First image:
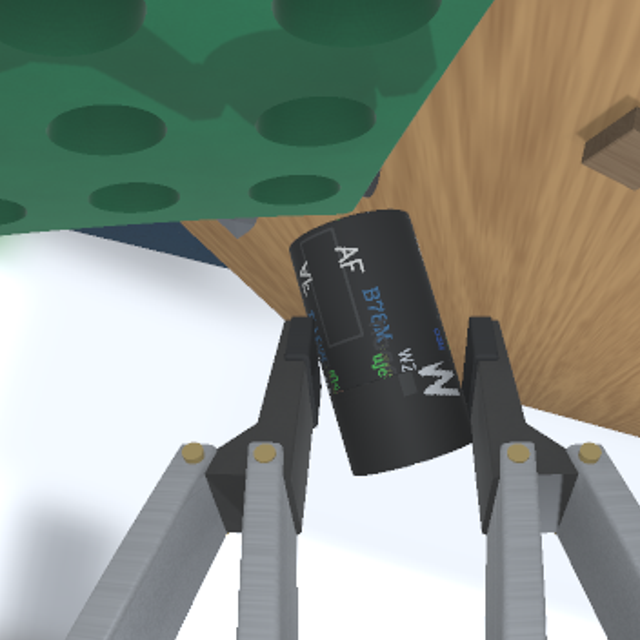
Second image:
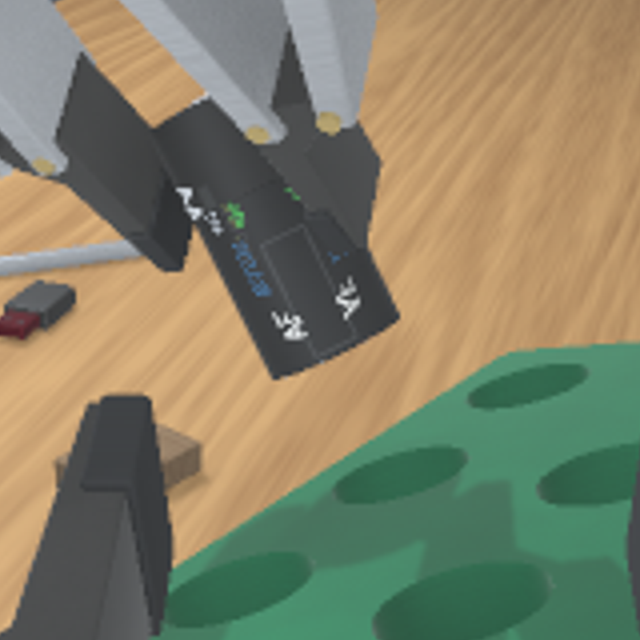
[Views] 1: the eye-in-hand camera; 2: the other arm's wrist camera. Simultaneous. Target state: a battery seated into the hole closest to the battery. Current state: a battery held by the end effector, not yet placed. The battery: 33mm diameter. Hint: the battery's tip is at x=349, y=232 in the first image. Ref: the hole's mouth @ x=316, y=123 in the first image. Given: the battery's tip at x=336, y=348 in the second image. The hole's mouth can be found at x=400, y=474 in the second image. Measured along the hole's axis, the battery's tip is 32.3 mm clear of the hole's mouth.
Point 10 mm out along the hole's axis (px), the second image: x=388, y=434
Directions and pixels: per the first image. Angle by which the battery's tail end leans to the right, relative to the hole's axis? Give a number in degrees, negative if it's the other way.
11.4
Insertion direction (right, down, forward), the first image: [-0.09, -0.99, 0.06]
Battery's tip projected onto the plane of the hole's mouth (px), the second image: x=374, y=477
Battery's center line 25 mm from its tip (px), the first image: x=375, y=323
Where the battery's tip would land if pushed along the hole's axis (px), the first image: x=340, y=121
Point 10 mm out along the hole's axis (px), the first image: x=318, y=156
